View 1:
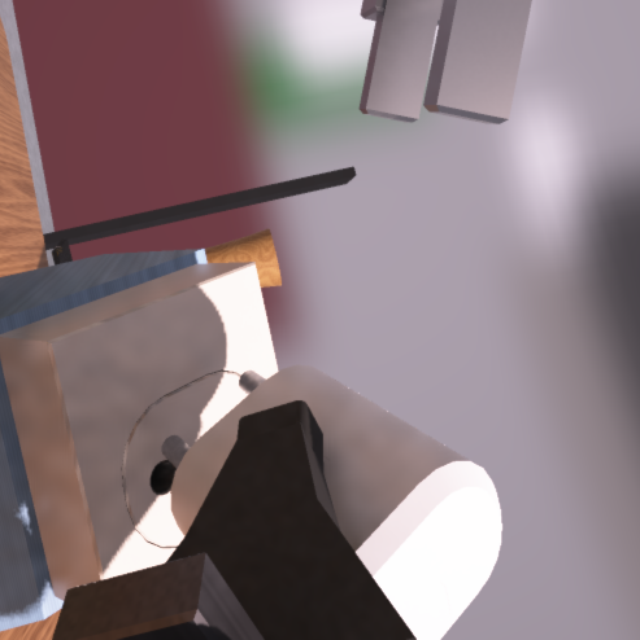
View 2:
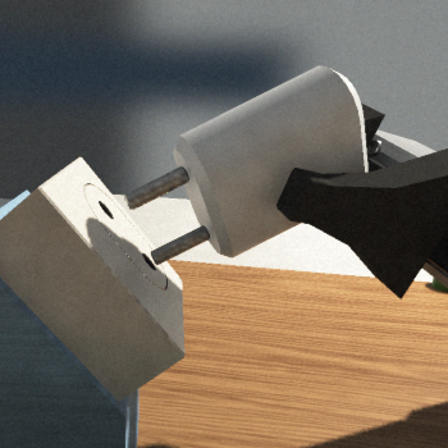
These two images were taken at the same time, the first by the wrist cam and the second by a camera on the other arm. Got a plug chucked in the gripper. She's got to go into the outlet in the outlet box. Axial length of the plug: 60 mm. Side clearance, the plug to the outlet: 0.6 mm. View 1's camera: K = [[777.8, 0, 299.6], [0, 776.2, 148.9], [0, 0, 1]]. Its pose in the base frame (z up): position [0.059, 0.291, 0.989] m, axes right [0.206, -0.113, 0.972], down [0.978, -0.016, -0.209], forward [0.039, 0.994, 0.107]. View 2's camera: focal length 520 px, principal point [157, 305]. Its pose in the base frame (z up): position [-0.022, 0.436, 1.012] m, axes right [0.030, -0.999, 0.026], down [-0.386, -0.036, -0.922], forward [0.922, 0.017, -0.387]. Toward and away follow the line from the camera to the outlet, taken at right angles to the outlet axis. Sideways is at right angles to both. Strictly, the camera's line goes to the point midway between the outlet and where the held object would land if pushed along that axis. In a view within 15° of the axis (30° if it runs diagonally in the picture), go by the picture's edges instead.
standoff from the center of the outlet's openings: 6 mm
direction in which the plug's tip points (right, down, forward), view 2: [-0.89, 0.45, 0.00]
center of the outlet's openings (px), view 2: [127, 236]
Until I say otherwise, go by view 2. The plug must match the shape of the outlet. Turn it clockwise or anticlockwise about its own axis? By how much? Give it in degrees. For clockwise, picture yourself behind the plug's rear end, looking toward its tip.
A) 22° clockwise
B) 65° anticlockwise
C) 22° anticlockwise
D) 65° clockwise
A
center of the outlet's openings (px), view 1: [201, 455]
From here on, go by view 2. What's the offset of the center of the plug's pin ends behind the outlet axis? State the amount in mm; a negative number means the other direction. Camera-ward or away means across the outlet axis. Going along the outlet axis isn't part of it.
-10
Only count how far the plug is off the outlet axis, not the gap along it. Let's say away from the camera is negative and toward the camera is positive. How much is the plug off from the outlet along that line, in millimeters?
+10 mm
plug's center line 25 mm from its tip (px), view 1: [279, 469]
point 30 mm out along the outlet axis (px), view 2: [213, 169]
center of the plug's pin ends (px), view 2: [140, 232]
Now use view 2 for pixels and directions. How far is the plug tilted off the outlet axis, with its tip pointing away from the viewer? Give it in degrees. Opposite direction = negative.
-14
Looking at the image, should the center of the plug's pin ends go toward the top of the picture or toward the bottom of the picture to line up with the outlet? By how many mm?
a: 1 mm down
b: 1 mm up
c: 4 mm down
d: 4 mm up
b
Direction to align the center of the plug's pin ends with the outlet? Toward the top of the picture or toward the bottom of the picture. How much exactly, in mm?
1 mm up
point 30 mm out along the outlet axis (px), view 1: [308, 481]
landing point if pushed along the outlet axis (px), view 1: [192, 408]
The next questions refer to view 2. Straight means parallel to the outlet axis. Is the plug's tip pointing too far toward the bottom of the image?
No
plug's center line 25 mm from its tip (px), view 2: [225, 189]
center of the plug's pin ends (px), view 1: [209, 411]
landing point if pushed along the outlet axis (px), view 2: [124, 245]
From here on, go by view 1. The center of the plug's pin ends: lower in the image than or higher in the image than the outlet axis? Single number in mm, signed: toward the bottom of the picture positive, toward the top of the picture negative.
-8
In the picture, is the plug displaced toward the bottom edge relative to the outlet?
No
